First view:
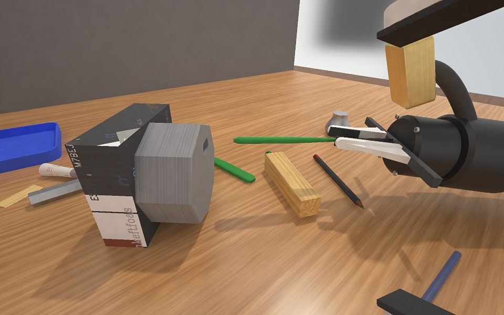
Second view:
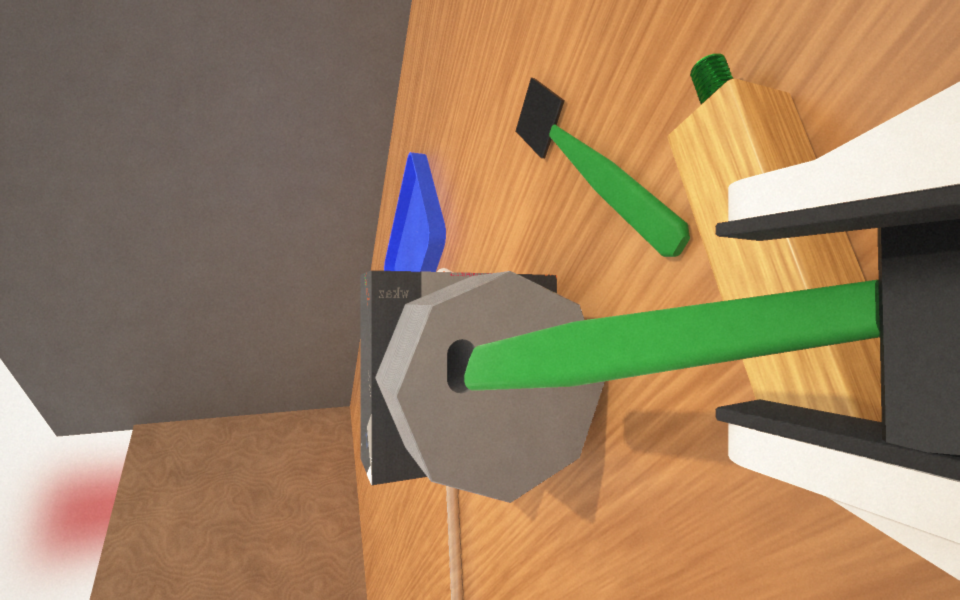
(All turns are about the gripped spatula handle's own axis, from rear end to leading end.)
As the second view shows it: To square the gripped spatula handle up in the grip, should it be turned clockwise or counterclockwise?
counterclockwise
